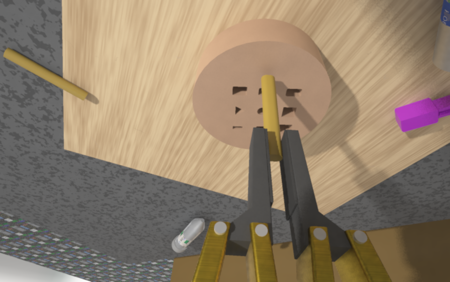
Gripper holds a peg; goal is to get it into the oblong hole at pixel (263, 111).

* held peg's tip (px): (267, 79)
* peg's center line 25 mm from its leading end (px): (270, 106)
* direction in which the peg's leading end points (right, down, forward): [0.05, -0.81, 0.58]
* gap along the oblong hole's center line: 5.4 mm
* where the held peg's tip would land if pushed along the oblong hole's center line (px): (267, 74)
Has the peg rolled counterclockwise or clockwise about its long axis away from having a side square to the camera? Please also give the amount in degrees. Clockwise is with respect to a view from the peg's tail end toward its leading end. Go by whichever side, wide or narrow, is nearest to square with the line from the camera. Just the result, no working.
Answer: 14° clockwise
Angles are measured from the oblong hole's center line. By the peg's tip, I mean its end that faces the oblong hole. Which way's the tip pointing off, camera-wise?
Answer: Toward the camera.
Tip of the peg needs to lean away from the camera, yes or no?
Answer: Yes
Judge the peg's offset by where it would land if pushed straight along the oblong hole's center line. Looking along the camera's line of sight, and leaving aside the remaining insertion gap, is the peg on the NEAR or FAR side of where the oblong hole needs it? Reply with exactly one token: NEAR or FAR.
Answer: NEAR
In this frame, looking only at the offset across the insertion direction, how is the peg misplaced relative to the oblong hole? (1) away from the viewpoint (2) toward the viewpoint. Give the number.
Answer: 2
